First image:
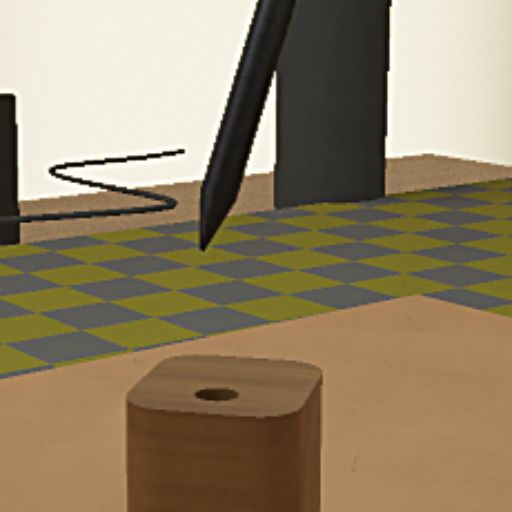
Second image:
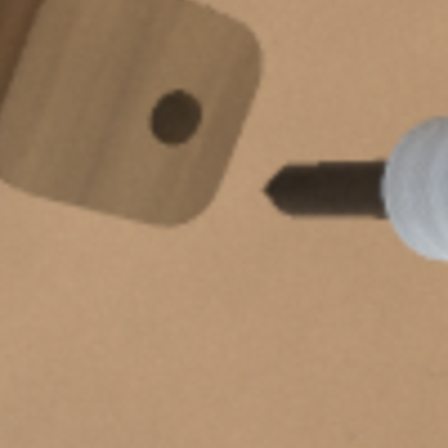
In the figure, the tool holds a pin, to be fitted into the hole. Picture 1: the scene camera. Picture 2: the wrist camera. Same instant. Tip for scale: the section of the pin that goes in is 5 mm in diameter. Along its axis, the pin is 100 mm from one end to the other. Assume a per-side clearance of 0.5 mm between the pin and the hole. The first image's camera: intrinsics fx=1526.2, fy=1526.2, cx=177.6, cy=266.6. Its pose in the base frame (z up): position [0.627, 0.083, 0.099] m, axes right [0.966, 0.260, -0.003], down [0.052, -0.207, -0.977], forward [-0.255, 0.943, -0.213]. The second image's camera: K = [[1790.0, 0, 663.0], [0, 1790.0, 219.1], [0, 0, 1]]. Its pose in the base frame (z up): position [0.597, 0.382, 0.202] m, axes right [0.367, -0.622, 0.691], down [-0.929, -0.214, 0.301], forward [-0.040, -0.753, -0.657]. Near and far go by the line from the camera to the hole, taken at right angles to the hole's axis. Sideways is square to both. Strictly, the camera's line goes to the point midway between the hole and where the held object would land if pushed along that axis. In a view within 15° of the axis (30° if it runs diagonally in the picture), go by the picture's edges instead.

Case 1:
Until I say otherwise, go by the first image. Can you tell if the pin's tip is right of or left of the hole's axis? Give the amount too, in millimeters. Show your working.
Tip at [201, 250], hole at [216, 394]
Gap along the axis ≈ 19.5 mm
Pushed straight in, it lands at [201, 392]
Its miss has a component of 15.3 px left
Scale that way ≈ 7.45 px/mm
Offset = 15.3 / 7.45 = 2.1 mm
So: Left, 2.1 mm
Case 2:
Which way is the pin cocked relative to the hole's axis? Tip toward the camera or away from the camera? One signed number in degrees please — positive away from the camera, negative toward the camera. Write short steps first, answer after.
If it were straight, the pin would be seen about 78° from end-on
It's seen about 91° from end-on
Its back end leans 91 - 78 = 13° away from the camera, so its tip points toward the camera
So: -13
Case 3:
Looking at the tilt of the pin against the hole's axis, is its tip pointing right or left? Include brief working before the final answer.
Tip at [201, 250]
30 mm back along its center line: [267, 32]
If it were straight, that would be at [201, 20]
The difference has a component of 66.6 px right
At about 7.71 px/mm, that's 66.6 / 7.71 = 8.6 mm
Its back end leans asin(8.6 / 30) = 17° that way, so its tip points left
So: Left
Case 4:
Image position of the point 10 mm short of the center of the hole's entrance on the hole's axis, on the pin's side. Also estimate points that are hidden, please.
[217, 322]
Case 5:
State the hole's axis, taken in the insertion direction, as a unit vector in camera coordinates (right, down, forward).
[0.00, 0.98, 0.21]
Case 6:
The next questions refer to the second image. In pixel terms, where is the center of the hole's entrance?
[176, 118]
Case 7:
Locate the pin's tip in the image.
[265, 190]
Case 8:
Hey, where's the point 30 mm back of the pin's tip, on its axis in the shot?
[398, 189]
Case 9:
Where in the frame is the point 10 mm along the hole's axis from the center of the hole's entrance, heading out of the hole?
[226, 143]
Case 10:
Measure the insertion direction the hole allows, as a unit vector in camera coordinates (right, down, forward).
[-0.69, -0.30, 0.66]
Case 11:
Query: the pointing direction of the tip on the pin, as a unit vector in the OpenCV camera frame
[-0.56, -0.01, 0.83]
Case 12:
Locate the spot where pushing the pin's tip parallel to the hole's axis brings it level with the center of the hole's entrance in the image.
[165, 136]
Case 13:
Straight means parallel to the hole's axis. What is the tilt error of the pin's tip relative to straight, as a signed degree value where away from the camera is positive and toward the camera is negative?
+18°
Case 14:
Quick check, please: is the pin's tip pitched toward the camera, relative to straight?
No
